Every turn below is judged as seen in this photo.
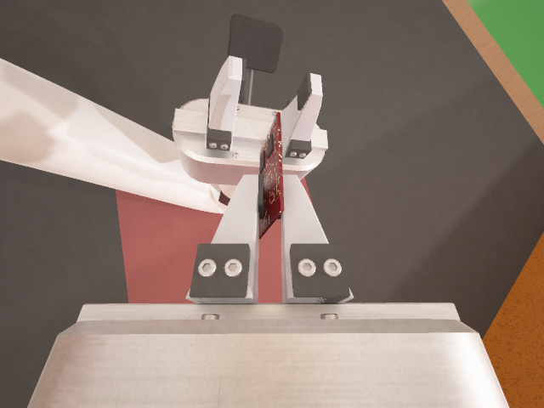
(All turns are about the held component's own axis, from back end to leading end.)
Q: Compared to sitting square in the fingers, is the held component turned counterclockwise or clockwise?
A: Clockwise

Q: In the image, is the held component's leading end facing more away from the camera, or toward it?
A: Away
